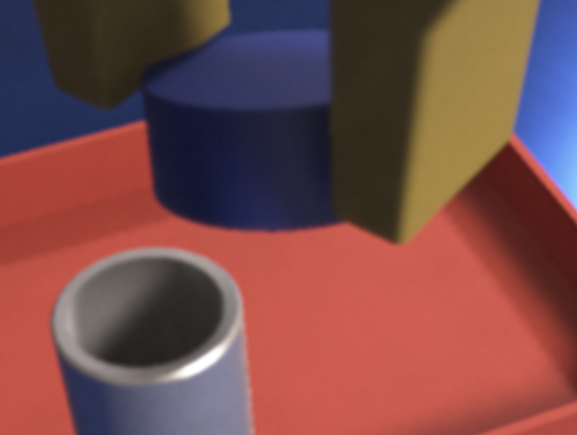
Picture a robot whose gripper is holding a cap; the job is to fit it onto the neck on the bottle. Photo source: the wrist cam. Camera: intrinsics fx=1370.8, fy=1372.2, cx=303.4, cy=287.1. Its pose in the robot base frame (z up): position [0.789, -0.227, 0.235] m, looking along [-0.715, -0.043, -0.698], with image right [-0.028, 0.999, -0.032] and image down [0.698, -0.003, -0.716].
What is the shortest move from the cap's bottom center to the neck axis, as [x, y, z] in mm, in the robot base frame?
[4.1, -14.6, 0.0]
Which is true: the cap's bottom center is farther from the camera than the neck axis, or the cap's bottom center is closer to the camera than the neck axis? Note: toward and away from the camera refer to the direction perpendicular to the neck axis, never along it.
Farther
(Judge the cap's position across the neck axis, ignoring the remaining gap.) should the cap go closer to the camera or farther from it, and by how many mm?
closer to the camera, 1.9 mm
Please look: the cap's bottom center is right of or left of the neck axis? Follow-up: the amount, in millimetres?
Right, 15.1 mm
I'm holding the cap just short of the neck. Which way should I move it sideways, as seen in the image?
Left.
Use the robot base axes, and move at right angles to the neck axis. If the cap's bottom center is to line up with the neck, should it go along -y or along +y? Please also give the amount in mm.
-y, 14.6 mm
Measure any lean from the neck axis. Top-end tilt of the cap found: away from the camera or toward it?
The top end is tilted 19° away from the camera.
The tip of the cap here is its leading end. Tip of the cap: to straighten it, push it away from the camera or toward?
Away
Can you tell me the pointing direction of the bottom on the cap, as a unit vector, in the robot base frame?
[0.33, 0.04, -0.94]
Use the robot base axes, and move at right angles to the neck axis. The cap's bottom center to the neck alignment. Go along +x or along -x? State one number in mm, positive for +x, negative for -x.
4.1
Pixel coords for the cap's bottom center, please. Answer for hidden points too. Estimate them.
(287, 181)
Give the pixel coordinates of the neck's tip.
(146, 310)
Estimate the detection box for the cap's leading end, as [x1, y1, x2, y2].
[153, 137, 420, 233]
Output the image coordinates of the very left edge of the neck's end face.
(49, 320)
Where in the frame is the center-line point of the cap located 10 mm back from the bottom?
(280, 79)
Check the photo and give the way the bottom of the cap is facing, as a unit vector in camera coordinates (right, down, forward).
[0.06, 0.91, 0.42]
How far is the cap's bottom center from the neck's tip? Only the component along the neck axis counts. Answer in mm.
13.3 mm
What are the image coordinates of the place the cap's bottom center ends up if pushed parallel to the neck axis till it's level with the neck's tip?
(292, 281)
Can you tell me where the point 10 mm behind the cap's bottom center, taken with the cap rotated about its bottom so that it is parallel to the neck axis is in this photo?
(283, 96)
